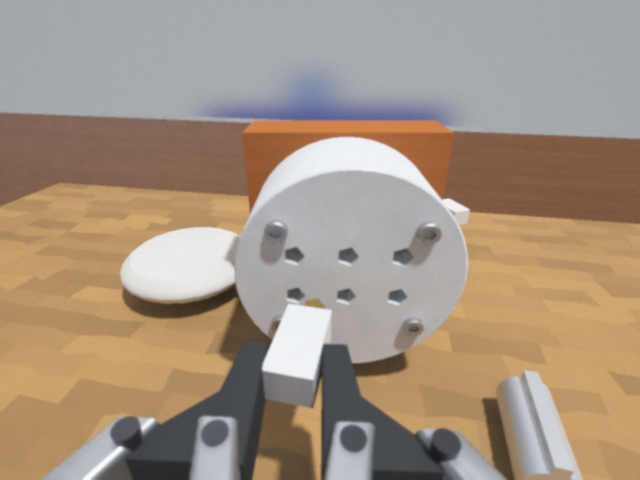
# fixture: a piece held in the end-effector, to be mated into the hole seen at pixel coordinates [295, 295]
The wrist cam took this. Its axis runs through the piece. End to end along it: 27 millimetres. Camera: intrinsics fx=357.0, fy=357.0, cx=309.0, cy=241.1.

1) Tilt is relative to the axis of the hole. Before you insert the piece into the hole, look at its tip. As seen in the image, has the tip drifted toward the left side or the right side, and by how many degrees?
The right side, 11 degrees
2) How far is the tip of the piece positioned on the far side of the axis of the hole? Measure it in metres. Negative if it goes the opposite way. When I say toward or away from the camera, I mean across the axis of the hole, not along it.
-0.0031
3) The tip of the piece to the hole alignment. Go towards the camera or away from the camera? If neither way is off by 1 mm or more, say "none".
away
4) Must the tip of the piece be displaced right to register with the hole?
no
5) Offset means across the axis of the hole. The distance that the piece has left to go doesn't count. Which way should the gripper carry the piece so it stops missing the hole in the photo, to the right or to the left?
It should carry it to the left.
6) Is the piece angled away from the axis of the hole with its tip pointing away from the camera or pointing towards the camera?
towards
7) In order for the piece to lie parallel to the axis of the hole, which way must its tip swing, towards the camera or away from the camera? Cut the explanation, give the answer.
away
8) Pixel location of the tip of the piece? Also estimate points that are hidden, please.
(315, 305)
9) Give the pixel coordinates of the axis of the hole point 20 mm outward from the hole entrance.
(289, 343)
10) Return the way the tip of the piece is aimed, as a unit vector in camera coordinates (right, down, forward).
[0.23, -0.51, 0.83]
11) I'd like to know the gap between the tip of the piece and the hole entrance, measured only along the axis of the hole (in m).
0.0081 m
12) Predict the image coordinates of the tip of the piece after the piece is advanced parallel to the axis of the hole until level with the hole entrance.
(315, 288)
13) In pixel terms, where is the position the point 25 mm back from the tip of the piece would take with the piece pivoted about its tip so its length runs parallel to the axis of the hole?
(312, 378)
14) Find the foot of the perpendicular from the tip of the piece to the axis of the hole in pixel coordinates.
(292, 312)
